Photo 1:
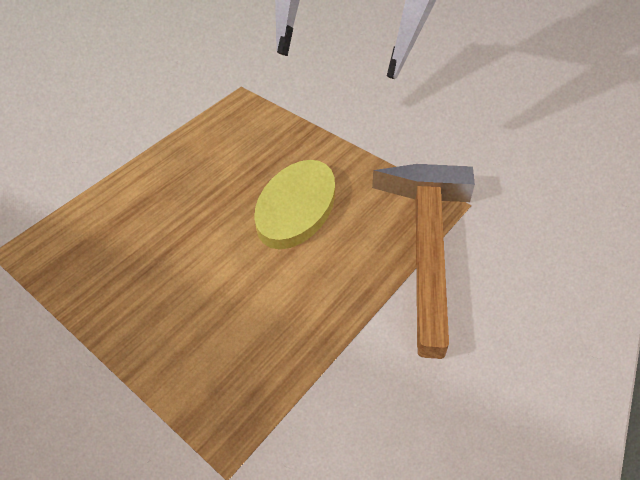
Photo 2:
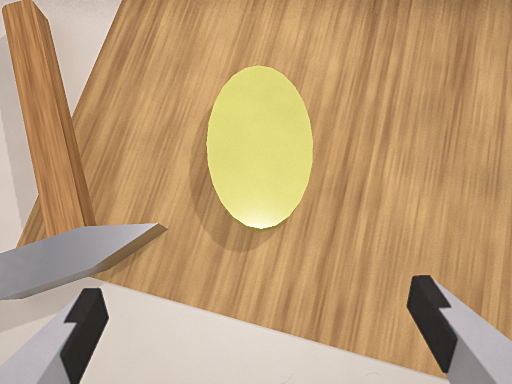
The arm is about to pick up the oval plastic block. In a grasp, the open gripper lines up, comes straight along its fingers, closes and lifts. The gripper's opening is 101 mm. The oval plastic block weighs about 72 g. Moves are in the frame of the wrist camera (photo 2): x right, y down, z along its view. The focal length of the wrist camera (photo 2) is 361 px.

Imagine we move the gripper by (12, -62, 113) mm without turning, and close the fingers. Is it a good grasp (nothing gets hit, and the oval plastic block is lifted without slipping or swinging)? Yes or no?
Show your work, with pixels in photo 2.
Open fingertips: (197, 153) and (353, 147)
Their height above the table: 7 mm
Way in: clear.
The fingers overlap it by 13 mm from their tips.
Width at the pads: 66 mm
Once gripped, the pads press on it head-on.
Weight: about 72 g
Center of mass: (259, 146)
The pads can hold that.
Answer: Yes
